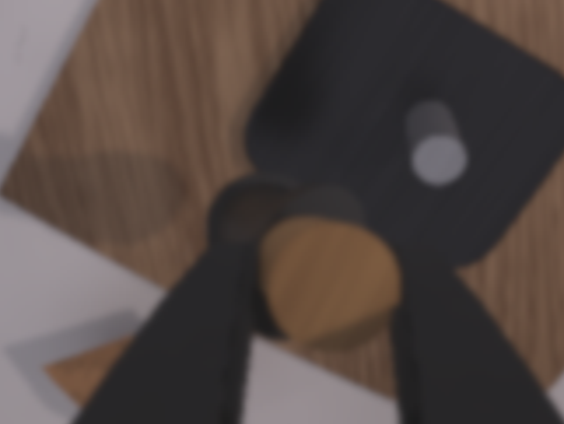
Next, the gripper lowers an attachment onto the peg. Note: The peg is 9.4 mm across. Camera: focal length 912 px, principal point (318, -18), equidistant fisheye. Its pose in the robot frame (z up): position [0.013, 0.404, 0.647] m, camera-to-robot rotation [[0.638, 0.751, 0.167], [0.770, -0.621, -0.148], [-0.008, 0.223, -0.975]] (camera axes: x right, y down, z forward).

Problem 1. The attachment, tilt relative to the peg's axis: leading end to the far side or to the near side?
far side
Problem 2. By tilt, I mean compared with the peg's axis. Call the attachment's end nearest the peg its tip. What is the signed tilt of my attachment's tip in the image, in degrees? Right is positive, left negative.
-11°
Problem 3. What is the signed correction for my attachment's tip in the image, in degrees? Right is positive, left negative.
11°
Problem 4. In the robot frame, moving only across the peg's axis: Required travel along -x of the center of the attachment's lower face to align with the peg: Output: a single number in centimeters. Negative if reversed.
-1.4
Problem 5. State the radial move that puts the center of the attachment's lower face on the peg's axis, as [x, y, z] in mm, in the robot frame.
[13.6, 29.4, 0.0]
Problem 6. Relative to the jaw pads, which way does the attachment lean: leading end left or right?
left
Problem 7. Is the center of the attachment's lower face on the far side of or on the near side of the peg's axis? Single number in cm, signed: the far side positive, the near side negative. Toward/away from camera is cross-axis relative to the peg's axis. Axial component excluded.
0.6
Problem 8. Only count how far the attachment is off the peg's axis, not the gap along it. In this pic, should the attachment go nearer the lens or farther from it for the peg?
Nearer
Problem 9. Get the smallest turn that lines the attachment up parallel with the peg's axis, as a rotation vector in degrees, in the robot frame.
[22, 12, 0]
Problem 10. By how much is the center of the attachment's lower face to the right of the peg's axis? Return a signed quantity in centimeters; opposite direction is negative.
-3.2
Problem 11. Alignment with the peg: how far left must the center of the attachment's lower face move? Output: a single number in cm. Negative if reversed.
-3.2
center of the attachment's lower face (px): (261, 228)
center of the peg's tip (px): (439, 160)
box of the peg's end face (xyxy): [413, 136, 465, 183]
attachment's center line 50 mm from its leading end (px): (301, 261)
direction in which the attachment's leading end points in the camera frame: [-0.16, 0.19, 0.97]
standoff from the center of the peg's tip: 1.0 cm
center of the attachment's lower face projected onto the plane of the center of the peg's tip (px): (264, 201)
